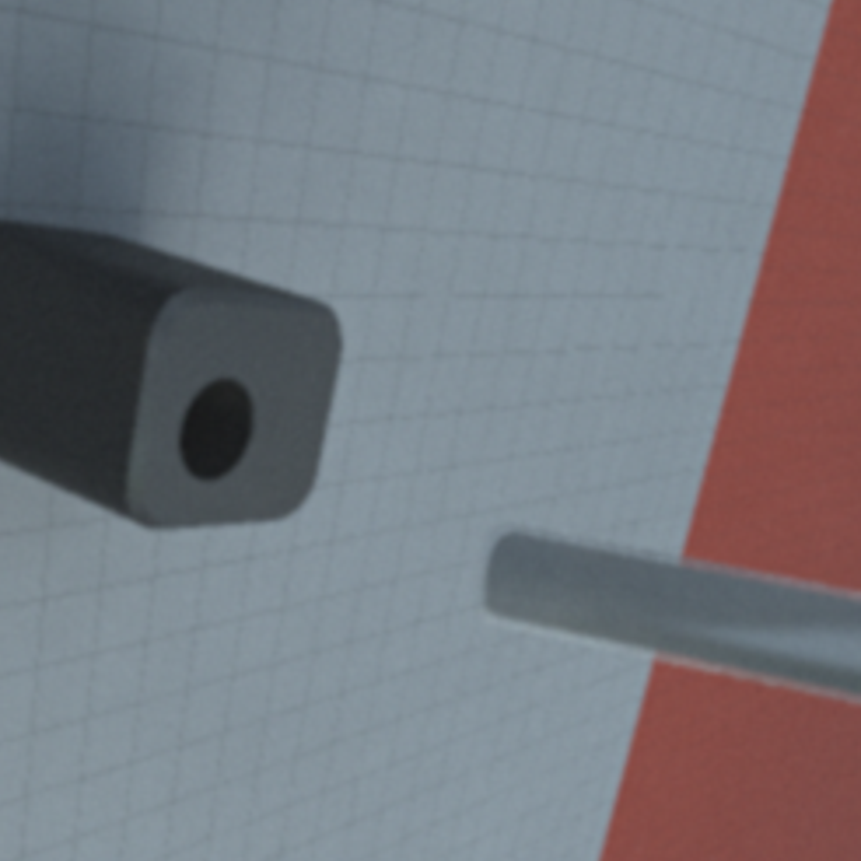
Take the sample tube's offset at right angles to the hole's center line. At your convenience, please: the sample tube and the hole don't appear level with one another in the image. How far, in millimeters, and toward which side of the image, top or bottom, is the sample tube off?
Toward the bottom, 3.0 mm
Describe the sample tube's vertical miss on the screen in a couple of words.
Too far down
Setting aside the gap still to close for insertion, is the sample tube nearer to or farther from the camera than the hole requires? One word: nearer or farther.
nearer
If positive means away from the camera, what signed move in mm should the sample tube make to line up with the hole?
+2.1 mm
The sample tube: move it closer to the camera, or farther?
Farther
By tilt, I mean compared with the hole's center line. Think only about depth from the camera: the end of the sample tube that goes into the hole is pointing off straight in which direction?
Toward the camera
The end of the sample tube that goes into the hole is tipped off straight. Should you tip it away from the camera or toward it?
away
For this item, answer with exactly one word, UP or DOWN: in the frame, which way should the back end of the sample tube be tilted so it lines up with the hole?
DOWN
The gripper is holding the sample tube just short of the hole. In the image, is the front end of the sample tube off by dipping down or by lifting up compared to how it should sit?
down
